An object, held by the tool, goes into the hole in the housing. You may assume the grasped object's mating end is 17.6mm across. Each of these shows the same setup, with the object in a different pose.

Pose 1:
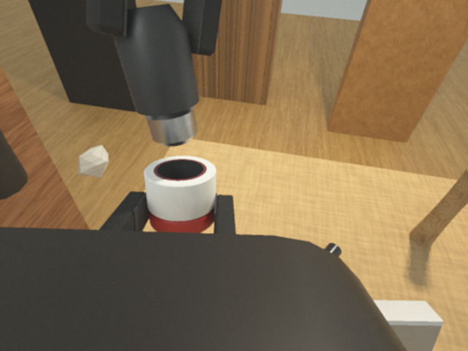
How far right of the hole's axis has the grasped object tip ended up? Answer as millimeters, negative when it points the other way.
-0.9
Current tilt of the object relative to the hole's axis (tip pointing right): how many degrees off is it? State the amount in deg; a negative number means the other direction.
+10
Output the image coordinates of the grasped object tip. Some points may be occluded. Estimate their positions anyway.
x=176, y=139
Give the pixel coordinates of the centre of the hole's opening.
x=180, y=169
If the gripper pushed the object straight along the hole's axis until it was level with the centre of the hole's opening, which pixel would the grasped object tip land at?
x=178, y=166

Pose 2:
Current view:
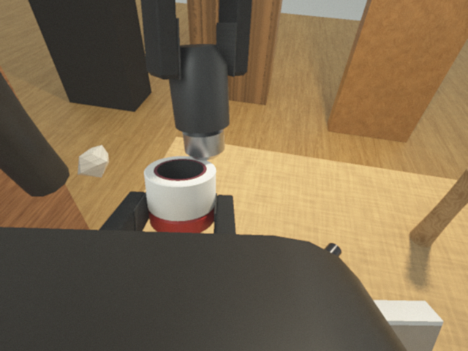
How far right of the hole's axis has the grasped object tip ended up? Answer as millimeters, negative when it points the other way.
+10.4
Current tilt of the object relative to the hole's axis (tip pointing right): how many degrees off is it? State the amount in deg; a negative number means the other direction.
+4
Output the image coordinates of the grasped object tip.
x=205, y=154
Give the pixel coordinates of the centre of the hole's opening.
x=180, y=169
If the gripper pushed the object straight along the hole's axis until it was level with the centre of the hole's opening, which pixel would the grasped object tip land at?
x=205, y=155

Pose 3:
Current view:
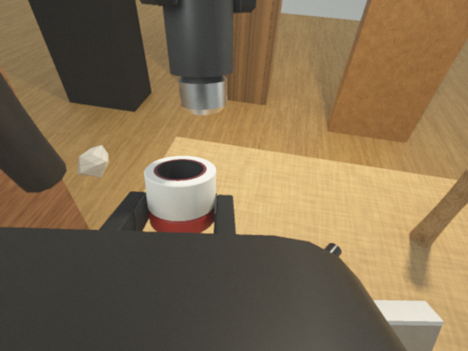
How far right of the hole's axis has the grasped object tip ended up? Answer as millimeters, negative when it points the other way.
+9.8
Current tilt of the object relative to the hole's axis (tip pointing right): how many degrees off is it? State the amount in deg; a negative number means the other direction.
+3
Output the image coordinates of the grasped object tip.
x=204, y=110
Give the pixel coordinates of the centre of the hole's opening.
x=180, y=169
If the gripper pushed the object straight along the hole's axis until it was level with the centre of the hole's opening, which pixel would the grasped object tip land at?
x=204, y=163

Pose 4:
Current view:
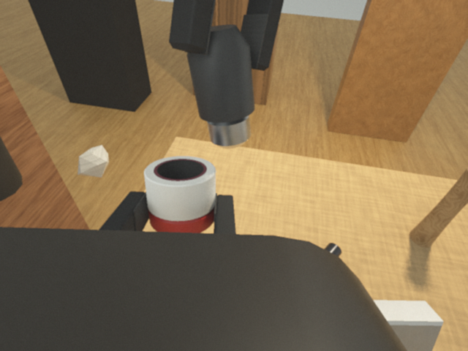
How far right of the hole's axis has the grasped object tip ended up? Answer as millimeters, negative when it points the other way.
+20.8
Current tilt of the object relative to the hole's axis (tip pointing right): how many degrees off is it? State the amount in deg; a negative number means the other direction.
+10
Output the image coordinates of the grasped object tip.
x=231, y=141
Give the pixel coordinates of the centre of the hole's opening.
x=180, y=169
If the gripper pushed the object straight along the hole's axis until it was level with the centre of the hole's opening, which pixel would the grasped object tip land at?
x=230, y=157

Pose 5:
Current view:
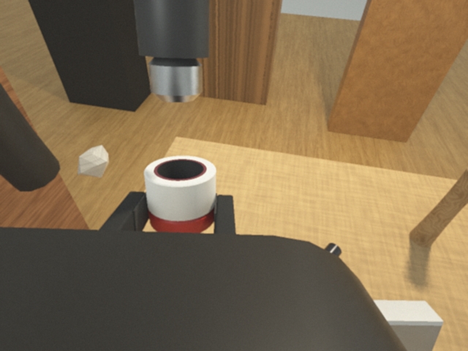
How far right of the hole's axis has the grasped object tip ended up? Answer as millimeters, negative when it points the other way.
0.0
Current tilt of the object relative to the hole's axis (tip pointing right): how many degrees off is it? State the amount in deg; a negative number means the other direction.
0
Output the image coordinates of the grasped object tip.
x=177, y=98
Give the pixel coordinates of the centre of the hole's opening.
x=180, y=169
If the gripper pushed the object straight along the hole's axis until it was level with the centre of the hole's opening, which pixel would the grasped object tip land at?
x=180, y=169
